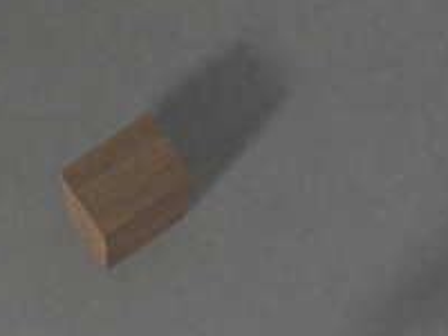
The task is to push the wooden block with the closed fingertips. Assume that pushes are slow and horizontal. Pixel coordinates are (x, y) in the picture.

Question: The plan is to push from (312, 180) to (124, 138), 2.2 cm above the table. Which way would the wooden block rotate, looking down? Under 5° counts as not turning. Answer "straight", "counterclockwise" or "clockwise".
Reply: counterclockwise
